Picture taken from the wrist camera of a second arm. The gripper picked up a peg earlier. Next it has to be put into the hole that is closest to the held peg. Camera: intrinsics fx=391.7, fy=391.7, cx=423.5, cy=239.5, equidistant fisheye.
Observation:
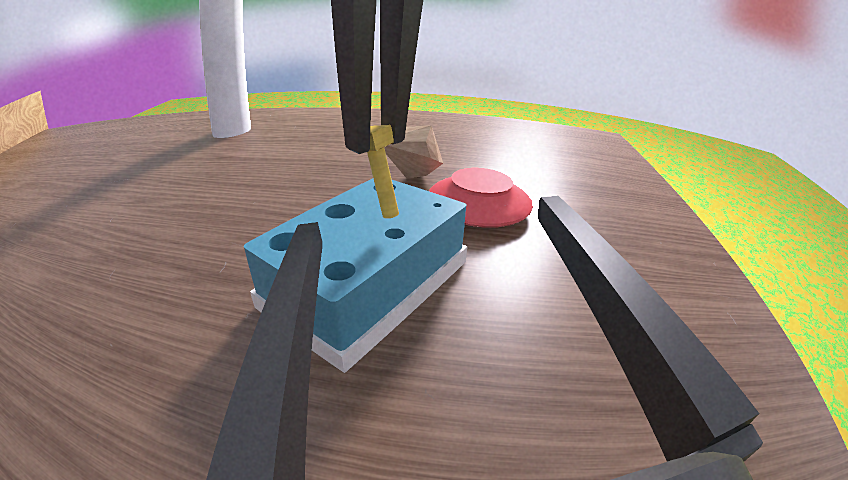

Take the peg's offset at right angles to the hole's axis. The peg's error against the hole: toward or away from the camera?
Away
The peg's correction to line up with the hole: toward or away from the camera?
Toward
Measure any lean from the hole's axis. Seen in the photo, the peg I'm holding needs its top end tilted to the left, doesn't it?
No
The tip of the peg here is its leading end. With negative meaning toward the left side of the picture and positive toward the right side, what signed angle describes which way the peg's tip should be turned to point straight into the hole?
-12°
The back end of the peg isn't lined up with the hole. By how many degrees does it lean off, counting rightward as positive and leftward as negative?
-12°
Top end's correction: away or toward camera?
toward
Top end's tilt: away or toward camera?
away
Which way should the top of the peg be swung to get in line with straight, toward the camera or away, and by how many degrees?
Toward the camera, 5°
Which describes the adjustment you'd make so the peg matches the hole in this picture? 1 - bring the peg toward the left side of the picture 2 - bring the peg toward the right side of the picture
2
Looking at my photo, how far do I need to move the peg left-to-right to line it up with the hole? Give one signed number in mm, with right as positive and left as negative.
+2 mm
